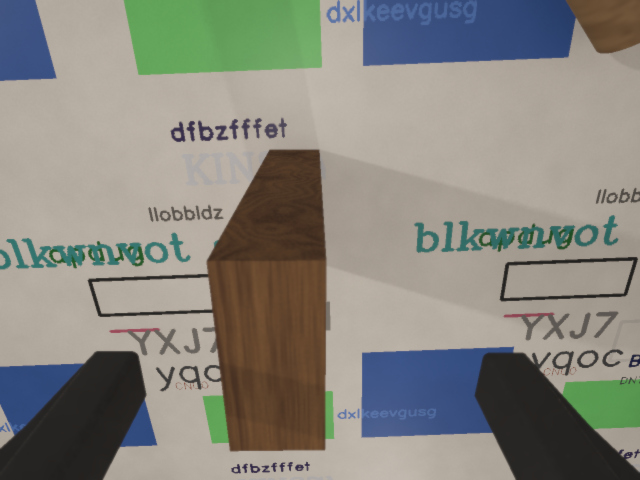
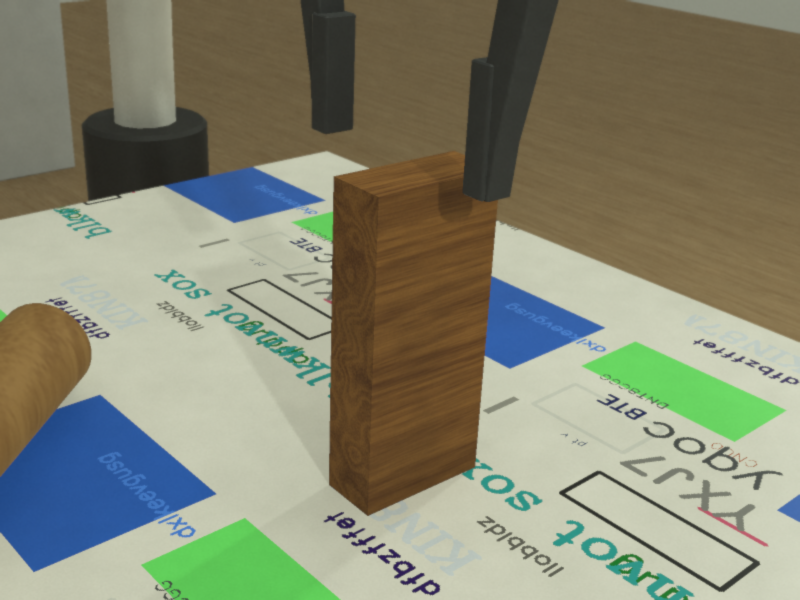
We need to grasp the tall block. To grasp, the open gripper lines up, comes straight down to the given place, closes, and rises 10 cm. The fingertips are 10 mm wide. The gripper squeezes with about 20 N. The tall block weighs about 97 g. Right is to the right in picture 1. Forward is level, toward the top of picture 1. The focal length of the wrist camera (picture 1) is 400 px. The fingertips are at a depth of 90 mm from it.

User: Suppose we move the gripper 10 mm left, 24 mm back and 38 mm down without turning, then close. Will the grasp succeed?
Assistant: Yes.

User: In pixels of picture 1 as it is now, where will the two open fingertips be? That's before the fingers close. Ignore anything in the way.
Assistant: (170, 352) and (395, 352)
